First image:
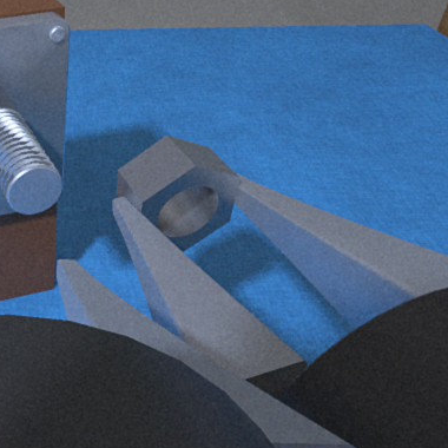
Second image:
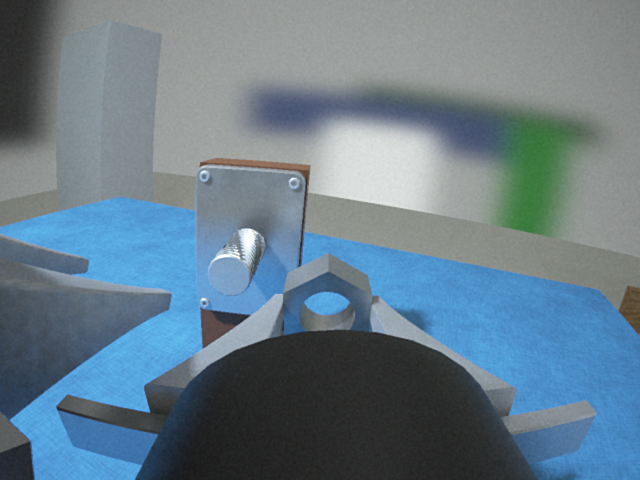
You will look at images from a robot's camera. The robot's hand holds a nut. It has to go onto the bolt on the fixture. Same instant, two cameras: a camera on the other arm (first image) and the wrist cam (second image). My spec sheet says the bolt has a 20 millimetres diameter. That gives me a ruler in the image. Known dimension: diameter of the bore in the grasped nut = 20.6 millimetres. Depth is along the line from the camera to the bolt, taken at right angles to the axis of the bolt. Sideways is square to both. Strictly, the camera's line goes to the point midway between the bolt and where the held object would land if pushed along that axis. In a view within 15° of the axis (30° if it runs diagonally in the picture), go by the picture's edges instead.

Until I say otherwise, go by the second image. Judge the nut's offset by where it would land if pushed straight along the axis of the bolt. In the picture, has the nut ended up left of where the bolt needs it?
No

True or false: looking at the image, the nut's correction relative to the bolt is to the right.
False

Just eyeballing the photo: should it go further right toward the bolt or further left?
It should go further left.

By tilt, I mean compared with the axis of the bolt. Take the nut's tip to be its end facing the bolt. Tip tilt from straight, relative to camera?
3° toward the camera.

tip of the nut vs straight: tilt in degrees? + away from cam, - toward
-3°
